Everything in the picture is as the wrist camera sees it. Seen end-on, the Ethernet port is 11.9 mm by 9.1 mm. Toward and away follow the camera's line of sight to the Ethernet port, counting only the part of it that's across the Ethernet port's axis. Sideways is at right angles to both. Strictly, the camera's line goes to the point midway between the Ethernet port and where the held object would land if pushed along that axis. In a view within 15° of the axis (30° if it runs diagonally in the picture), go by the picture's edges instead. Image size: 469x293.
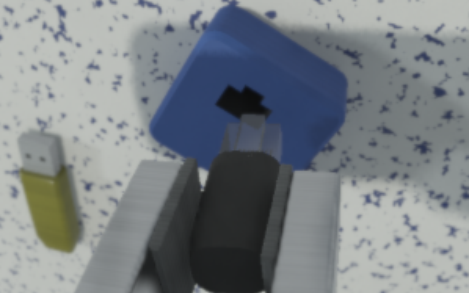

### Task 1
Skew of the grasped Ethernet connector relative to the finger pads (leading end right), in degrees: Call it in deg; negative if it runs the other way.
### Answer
-4

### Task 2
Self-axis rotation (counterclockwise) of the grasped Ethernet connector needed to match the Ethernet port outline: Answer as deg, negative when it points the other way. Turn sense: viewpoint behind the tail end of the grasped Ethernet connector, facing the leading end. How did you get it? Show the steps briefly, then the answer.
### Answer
Across its leading end, its midline runs from [229, 135] to [281, 136]
Matched to the Ethernet port, that would run from [232, 122] to [277, 148]
So it's rolled about 34° counterclockwise
Answer: -34

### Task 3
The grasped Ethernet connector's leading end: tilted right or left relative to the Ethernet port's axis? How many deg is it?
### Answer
Left, 3°

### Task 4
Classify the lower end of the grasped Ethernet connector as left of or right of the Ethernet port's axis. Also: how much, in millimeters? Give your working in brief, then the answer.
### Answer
Leading end at [255, 135], Ethernet port at [243, 107]
Gap along the axis ≈ 7.6 mm
Pushed straight in, it lands at [260, 116]
Its miss has a component of 19.4 px right
Scale that way ≈ 4.34 px/mm
Offset = 19.4 / 4.34 = 4.5 mm
Answer: Right, 4.5 mm

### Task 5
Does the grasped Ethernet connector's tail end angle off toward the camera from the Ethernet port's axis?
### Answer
Yes

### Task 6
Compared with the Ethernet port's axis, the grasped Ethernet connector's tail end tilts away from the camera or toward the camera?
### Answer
Toward

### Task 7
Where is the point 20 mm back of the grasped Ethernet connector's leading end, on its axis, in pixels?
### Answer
[244, 192]

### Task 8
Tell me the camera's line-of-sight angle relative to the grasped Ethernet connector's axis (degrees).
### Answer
33°

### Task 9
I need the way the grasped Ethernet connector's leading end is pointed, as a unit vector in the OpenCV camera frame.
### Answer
[-0.04, -0.45, 0.89]

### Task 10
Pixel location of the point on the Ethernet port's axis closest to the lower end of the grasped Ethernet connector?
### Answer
[236, 126]
